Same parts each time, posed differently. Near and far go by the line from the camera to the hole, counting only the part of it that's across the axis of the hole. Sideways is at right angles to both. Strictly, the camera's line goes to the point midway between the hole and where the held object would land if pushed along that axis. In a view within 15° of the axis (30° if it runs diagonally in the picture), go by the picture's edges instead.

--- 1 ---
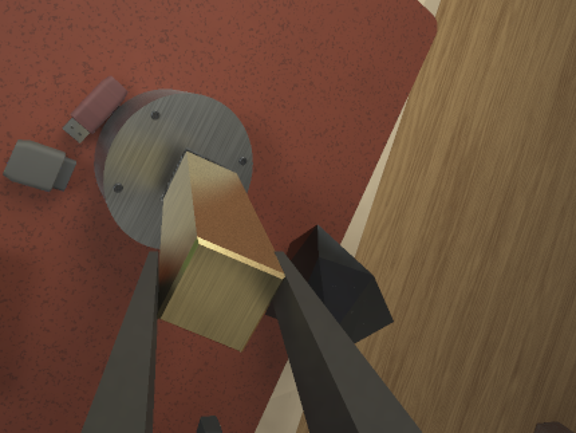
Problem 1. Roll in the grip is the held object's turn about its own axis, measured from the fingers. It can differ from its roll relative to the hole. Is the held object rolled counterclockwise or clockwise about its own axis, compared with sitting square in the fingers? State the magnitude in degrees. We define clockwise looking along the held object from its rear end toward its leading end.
clockwise, 24.8°
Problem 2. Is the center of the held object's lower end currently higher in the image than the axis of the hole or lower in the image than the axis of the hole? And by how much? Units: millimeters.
higher, 1 mm
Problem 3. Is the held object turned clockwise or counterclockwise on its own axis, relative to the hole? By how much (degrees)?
counterclockwise, 4.8°
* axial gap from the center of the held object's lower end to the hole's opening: 14 mm

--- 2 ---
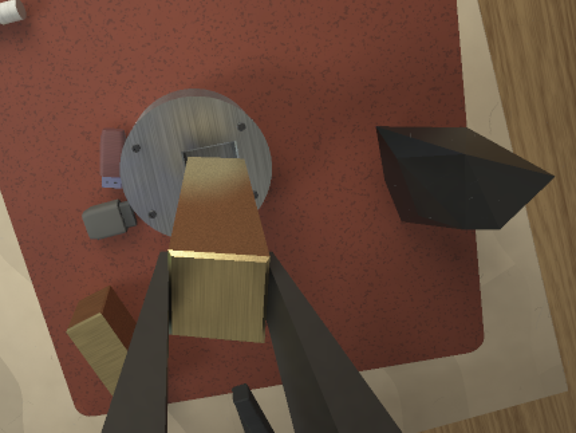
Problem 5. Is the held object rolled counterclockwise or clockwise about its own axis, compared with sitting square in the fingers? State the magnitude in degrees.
counterclockwise, 0.1°
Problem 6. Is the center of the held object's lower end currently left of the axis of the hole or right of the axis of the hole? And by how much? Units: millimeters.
0 mm
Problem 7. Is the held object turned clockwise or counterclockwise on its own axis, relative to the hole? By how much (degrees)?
clockwise, 12.2°
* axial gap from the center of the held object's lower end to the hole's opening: 23 mm
